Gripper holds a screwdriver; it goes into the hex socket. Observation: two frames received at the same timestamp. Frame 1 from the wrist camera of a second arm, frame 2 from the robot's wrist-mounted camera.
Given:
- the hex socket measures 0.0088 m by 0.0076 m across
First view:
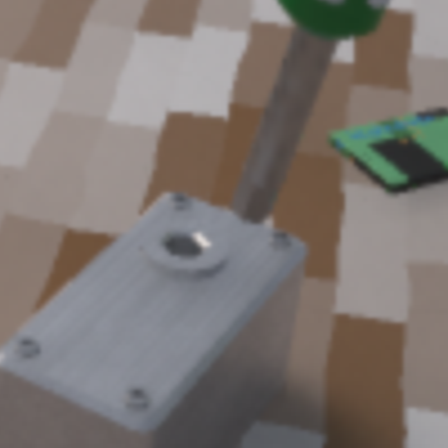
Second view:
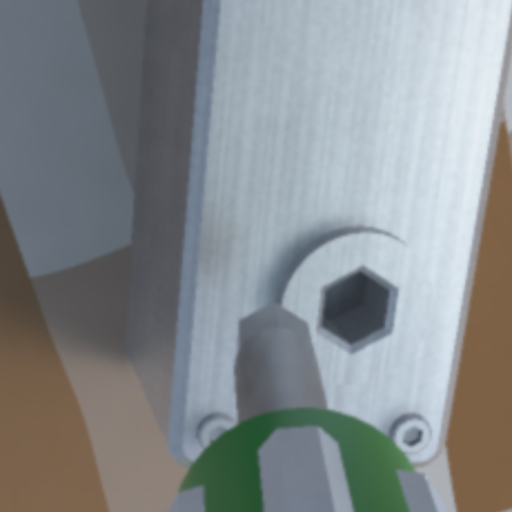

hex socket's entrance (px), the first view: [184, 243]
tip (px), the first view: [249, 212]
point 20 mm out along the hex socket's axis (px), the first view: [194, 161]
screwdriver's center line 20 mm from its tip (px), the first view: [278, 134]
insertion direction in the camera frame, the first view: [-0.04, 0.87, 0.50]
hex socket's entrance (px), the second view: [357, 310]
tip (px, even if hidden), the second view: [271, 339]
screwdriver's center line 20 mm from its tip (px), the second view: [280, 400]
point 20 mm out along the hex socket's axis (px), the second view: [410, 369]
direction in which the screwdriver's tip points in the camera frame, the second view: [0.06, -0.44, 0.90]
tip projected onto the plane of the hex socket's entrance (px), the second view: [243, 299]
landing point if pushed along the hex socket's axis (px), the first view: [240, 270]
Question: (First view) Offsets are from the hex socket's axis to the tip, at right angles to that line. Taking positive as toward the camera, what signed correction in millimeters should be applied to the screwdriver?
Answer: -6.2 mm
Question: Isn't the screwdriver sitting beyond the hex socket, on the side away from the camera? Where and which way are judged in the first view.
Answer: No
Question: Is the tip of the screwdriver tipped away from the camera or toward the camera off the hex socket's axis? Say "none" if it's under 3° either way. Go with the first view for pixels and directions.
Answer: away
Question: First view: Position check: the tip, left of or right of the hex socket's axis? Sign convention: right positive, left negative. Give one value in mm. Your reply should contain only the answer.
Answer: 12.0
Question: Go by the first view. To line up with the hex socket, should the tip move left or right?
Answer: left
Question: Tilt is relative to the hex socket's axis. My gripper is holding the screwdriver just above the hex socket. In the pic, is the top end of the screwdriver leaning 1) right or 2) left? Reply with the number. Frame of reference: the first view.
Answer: 1
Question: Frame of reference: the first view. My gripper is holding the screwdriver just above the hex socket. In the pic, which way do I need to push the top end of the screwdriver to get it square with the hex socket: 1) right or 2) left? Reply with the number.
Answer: 2
